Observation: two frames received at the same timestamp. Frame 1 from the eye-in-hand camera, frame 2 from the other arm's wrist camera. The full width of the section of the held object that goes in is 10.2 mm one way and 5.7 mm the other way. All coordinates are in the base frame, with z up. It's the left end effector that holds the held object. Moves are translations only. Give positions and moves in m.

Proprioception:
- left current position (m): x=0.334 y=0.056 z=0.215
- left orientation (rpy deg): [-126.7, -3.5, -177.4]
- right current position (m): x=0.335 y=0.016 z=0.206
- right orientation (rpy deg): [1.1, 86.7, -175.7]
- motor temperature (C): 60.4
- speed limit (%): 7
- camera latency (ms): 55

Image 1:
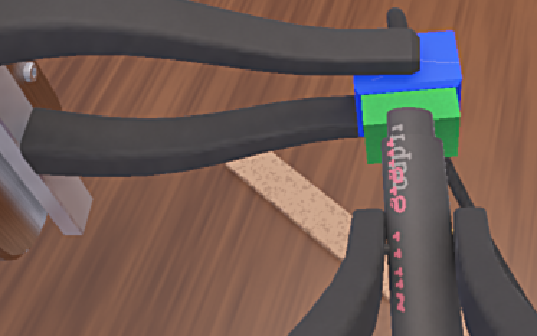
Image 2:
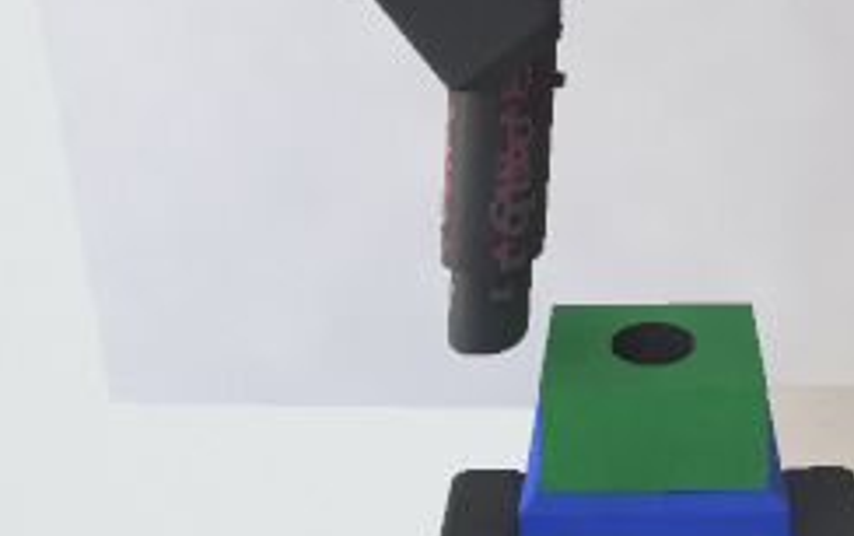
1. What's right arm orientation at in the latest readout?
[1.1, 86.7, -175.7]
